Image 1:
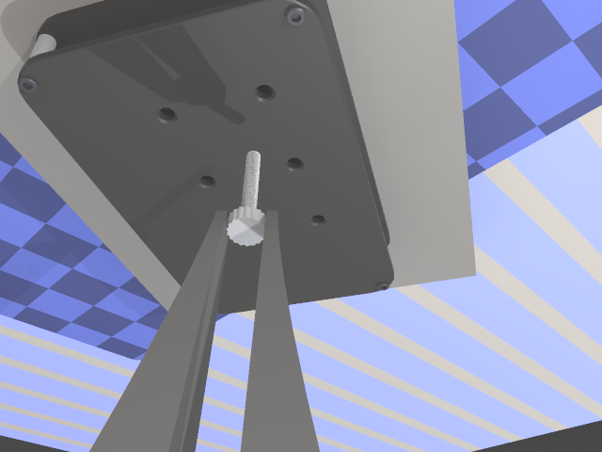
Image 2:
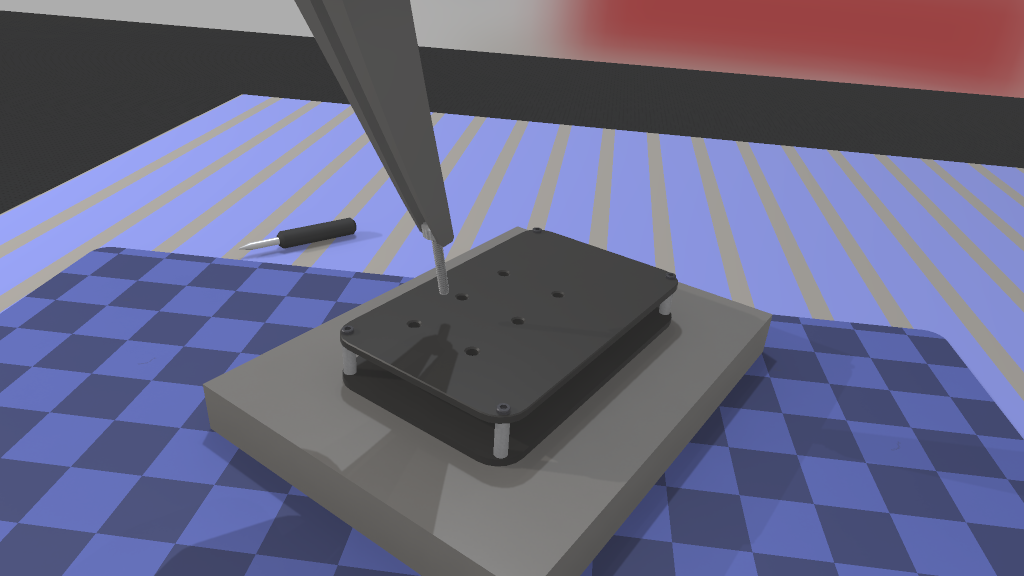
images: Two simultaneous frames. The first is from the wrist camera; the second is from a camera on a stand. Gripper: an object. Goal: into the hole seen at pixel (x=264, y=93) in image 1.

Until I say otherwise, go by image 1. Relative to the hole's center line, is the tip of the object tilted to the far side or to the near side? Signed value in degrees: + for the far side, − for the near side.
9
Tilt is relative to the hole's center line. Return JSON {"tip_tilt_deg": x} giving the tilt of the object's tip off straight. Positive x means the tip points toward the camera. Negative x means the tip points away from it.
{"tip_tilt_deg": -9}
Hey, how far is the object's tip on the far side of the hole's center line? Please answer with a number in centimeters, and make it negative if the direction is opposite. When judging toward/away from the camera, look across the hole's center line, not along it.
1.21
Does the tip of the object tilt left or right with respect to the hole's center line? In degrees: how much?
Right, 1°
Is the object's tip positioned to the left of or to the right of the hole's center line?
Left
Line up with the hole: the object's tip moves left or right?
Right
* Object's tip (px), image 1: [253, 155]
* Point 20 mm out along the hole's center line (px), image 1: [261, 145]
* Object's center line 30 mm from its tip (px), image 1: [246, 231]
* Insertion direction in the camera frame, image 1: [0.00, -0.79, 0.61]
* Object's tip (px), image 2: [444, 292]
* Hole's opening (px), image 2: [414, 323]
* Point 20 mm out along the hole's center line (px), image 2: [413, 278]
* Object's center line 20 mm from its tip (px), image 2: [437, 248]
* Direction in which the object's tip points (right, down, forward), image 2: [0.07, 0.83, 0.56]
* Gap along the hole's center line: 1.21 cm
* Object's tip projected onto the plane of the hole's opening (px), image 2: [444, 319]
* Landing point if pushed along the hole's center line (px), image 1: [255, 125]
